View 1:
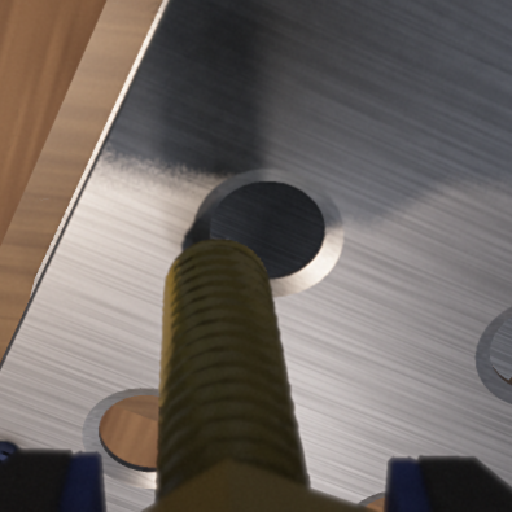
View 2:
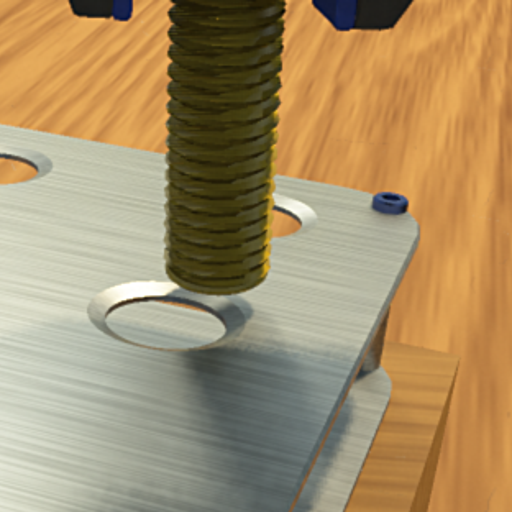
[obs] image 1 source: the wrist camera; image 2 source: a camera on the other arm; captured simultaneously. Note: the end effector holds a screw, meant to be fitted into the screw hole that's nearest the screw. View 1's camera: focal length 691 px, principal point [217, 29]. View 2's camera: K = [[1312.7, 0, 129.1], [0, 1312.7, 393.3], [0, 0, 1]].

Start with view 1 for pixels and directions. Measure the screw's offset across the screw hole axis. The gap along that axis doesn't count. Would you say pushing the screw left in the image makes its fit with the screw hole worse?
Yes

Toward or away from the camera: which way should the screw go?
Toward the camera

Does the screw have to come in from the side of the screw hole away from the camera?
Yes

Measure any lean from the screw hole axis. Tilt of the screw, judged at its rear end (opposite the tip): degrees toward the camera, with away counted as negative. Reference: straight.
5°

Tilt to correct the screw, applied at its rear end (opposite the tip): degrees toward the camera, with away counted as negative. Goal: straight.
-5°

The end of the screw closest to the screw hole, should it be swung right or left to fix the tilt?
It should be swung right.

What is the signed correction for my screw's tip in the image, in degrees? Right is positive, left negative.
5°
